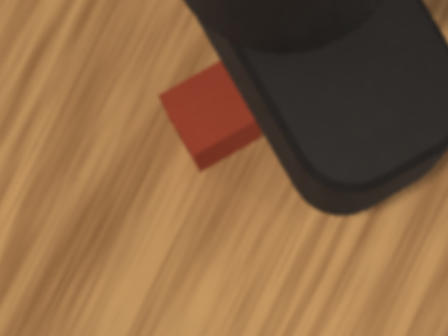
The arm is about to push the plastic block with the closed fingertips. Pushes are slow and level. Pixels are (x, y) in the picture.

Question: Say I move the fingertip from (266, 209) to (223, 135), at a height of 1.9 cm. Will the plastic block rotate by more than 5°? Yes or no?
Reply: No
